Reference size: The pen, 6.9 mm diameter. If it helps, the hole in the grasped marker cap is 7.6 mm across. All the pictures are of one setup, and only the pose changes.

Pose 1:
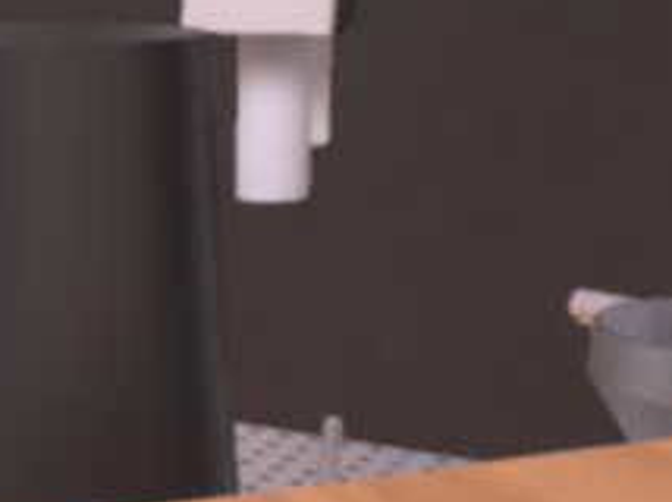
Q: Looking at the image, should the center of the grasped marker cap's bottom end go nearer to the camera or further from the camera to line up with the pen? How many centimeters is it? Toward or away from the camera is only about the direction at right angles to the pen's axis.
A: 0.62 cm nearer

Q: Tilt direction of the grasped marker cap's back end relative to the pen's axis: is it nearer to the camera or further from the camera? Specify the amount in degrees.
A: 0°

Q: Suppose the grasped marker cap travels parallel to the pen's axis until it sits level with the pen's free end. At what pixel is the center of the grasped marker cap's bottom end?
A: [260, 404]

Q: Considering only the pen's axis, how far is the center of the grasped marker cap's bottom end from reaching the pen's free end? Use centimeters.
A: 2.92 cm

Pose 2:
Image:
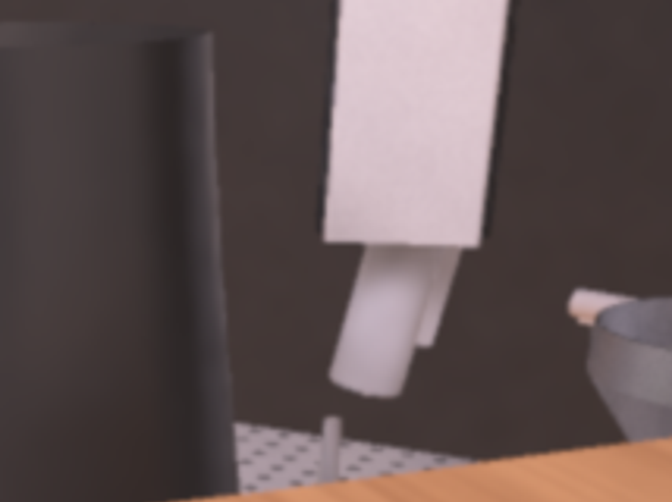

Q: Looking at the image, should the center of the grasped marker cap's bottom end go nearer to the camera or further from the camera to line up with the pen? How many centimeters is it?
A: 0.45 cm further

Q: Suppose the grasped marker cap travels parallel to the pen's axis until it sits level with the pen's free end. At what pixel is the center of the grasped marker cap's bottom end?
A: [360, 430]

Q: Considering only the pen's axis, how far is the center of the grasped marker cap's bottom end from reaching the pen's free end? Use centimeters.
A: 0.64 cm
